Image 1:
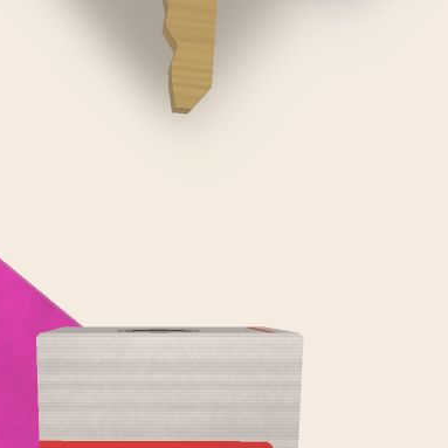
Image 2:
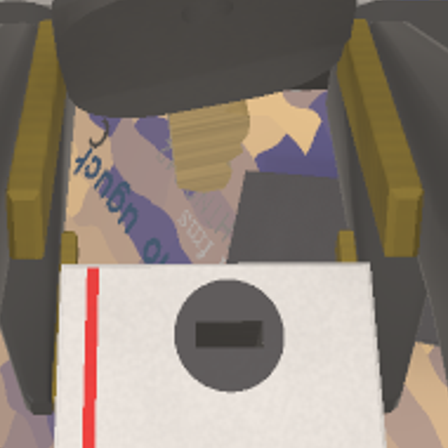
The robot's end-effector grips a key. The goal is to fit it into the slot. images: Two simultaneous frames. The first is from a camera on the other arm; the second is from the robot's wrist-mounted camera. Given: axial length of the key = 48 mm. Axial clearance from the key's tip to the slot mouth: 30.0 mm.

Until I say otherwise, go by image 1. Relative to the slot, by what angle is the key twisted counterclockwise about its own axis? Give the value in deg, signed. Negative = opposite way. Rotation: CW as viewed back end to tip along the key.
10

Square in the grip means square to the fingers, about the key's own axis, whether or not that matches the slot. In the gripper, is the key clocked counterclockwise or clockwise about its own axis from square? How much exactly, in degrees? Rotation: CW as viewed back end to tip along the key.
10° counterclockwise

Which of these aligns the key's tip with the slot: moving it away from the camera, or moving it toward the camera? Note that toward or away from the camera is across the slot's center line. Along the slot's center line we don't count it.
Away

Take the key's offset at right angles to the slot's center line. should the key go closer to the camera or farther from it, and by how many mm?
farther from the camera, 9 mm

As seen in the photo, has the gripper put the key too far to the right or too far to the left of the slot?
It has put it too far to the right.

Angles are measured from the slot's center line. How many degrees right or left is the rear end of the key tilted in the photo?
3° right.
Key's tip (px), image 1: (181,110)
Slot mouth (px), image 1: (158,330)
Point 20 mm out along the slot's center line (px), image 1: (159,198)
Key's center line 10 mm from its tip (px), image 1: (186,30)
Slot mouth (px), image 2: (229,334)
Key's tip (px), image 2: (211,180)
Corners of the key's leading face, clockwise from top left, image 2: (199,171), (219,167), (224,188), (203,192)
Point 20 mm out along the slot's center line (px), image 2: (237,290)
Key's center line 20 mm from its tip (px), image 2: (208,107)
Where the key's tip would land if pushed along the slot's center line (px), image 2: (204,262)
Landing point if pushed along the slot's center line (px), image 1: (179,333)
